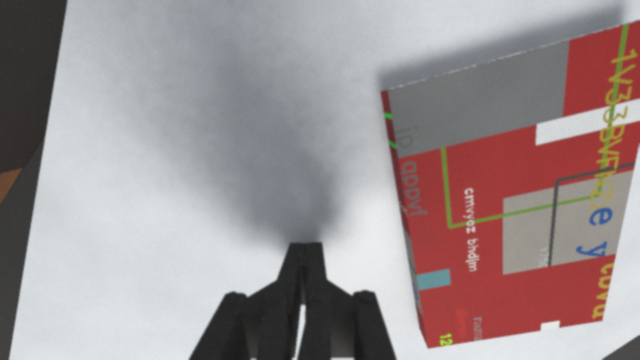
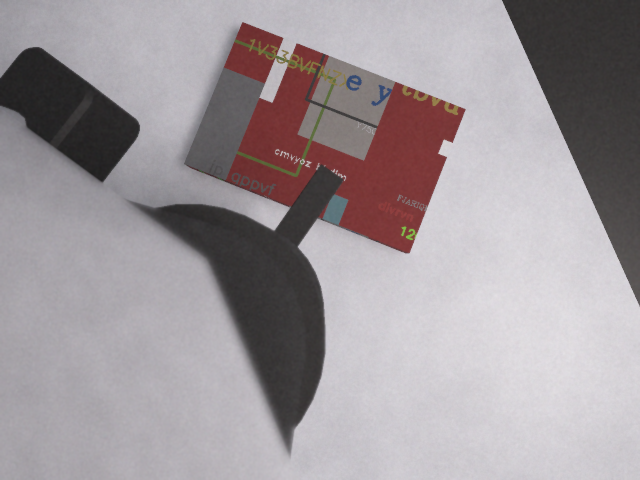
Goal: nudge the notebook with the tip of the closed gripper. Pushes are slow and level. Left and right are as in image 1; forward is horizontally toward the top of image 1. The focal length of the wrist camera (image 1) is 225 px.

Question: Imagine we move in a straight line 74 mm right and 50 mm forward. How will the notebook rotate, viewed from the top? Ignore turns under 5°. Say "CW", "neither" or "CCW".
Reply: CW

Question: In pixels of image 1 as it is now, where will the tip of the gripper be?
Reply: [485, 163]

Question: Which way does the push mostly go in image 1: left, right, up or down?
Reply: right

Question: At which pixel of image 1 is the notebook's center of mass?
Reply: [504, 220]

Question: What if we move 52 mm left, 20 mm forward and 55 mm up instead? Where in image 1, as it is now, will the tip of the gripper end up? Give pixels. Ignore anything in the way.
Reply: [68, 346]
